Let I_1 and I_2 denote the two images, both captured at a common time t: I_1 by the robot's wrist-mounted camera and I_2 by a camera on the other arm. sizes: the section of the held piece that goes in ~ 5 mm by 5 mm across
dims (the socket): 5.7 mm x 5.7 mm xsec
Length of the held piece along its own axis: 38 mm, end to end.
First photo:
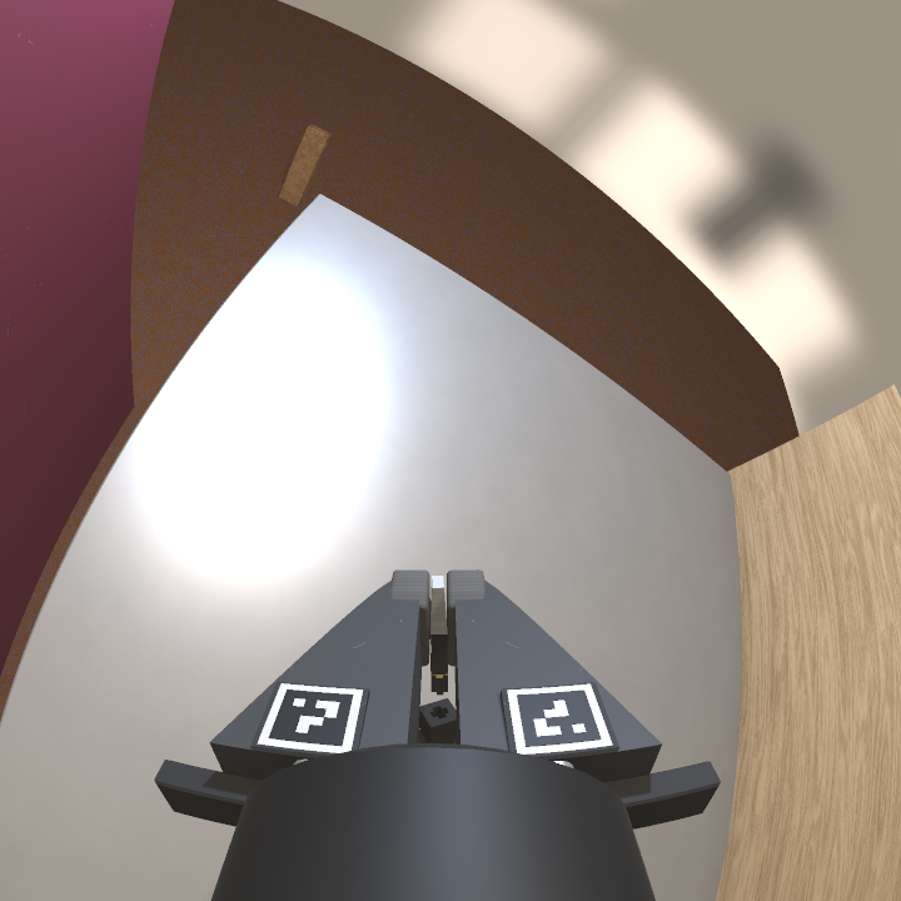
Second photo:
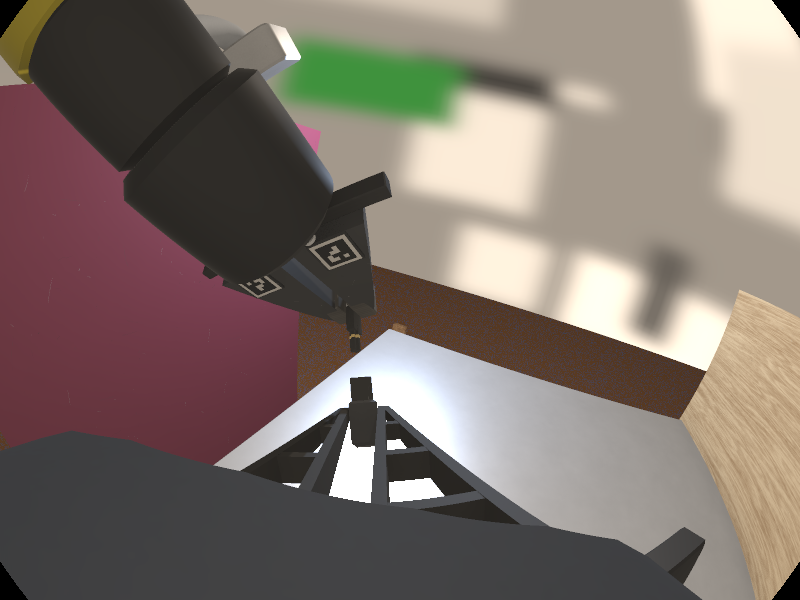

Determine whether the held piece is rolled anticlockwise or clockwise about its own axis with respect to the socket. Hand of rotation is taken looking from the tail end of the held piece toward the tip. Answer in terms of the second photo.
clockwise

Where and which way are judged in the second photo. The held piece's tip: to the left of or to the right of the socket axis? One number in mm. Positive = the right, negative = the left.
-1.6

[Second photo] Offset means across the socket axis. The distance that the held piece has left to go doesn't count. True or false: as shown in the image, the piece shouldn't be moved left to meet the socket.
True

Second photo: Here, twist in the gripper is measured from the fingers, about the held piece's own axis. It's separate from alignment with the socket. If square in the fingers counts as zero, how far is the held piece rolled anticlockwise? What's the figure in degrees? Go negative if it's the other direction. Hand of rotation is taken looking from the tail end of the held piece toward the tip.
2

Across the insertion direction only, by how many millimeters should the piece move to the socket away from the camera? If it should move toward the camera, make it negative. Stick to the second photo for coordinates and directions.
+3.9 mm

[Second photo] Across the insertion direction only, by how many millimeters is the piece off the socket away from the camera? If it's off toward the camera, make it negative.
-3.9 mm
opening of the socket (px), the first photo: [439, 712]
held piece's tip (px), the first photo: [439, 689]
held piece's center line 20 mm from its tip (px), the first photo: [438, 638]
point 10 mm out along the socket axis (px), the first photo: [439, 690]
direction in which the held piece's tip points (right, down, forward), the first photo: [0.00, 0.96, 0.26]
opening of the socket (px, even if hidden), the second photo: [360, 380]
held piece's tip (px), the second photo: [355, 351]
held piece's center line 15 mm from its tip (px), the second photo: [354, 325]
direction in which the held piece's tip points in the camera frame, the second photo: [0.12, 0.85, -0.52]
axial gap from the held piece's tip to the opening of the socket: 14.4 mm
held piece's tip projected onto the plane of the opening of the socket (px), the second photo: [357, 378]
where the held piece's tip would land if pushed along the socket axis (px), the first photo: [440, 721]
